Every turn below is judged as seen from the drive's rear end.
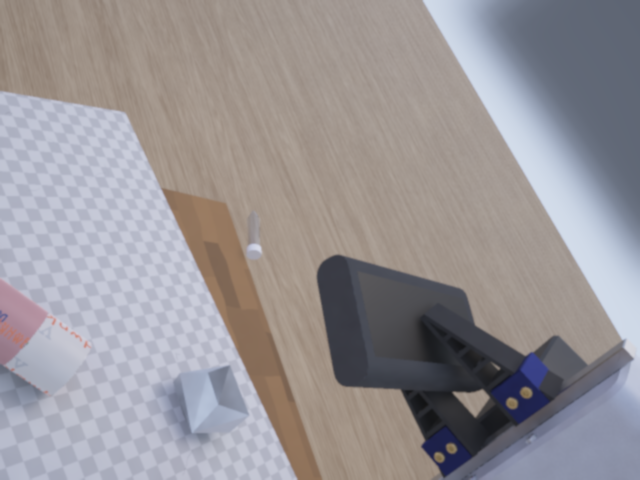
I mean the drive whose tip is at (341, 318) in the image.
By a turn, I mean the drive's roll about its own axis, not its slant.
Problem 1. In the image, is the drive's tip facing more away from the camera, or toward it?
Toward
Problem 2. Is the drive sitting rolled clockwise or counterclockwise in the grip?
Counterclockwise
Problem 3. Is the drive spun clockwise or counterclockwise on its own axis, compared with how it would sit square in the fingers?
Counterclockwise
